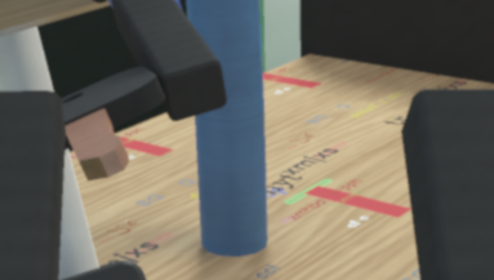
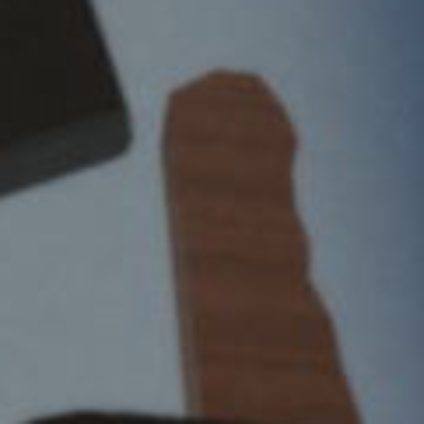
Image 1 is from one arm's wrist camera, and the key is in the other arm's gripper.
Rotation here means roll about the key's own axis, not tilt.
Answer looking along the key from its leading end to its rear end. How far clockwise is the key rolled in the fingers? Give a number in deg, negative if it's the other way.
-8

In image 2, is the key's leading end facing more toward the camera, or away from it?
Away

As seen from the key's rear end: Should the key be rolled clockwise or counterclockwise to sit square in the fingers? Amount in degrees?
8 degrees counterclockwise

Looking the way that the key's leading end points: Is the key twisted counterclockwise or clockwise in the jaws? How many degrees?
8 degrees clockwise
